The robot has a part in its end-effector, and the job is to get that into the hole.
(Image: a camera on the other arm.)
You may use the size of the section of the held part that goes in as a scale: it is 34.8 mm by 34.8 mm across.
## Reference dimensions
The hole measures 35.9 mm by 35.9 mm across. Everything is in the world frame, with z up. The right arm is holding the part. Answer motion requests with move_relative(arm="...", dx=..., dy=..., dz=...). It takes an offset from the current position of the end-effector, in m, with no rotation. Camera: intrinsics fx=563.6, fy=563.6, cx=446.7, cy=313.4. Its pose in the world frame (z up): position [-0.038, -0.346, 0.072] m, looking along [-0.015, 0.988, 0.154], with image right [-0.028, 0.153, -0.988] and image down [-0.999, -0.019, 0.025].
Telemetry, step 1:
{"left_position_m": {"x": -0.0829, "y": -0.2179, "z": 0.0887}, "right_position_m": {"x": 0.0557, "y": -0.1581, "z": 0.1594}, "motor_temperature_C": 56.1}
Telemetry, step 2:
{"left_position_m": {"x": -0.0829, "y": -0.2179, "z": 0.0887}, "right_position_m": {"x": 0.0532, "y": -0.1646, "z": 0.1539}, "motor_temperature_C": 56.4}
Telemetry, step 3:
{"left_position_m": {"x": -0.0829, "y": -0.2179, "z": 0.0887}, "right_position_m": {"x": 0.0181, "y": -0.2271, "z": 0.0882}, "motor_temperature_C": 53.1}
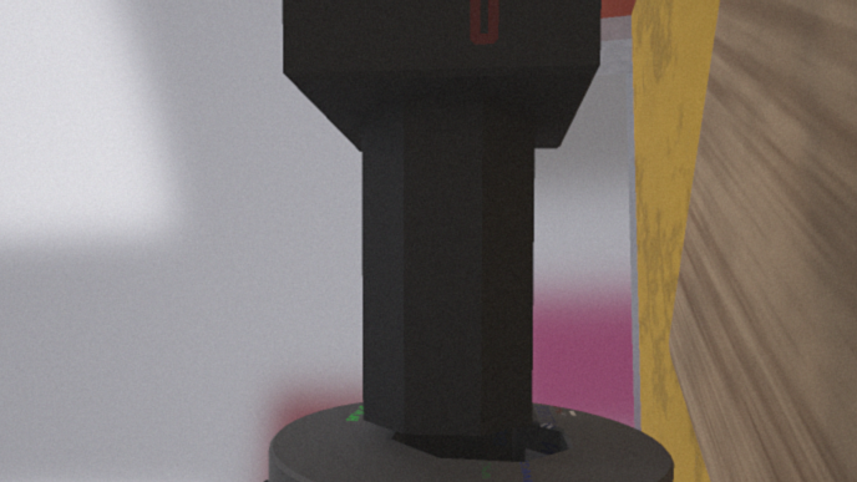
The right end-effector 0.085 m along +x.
move_relative(arm="right", dx=0.0850, dy=0.0000, dz=0.0000)
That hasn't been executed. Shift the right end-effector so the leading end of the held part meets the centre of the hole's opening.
move_relative(arm="right", dx=-0.0044, dy=0.0007, dz=-0.0070)
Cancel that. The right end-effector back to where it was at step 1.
move_relative(arm="right", dx=0.0376, dy=0.0690, dz=0.0712)
